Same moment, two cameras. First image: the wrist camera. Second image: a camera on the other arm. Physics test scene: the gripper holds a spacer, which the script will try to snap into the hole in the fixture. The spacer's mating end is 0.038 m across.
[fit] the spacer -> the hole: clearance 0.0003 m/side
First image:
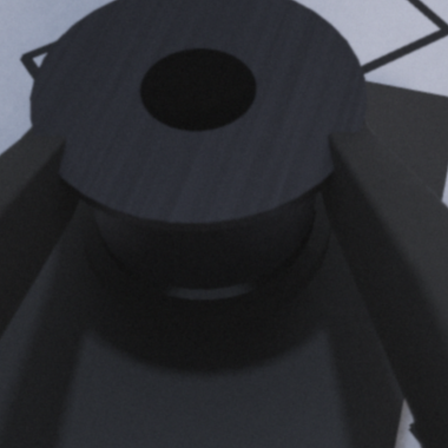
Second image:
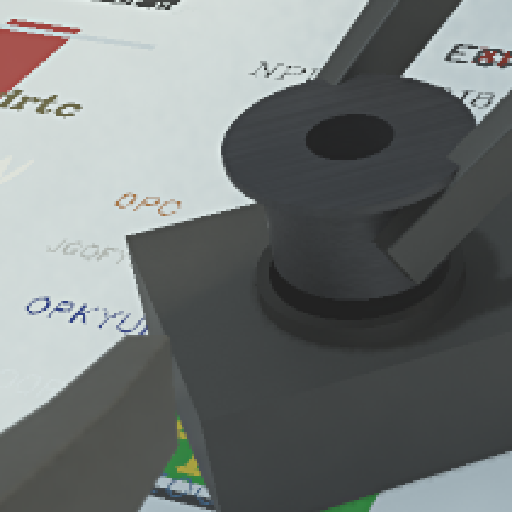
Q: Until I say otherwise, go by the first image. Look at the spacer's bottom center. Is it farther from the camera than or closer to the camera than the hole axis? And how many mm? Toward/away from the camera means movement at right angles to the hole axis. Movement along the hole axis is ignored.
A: 1 mm closer
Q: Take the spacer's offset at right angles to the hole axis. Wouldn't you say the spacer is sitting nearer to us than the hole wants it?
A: Yes
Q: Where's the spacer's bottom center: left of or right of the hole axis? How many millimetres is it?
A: 0 mm
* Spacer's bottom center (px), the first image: (204, 196)
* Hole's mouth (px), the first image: (205, 206)
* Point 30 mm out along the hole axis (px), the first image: (198, 86)
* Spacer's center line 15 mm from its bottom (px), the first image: (201, 138)
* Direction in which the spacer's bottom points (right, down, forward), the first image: [0.02, 0.68, 0.74]
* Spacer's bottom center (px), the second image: (362, 245)
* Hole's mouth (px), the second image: (359, 264)
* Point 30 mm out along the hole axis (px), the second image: (345, 142)
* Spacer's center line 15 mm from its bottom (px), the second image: (355, 185)
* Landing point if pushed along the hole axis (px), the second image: (364, 262)
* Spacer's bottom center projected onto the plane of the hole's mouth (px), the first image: (205, 211)
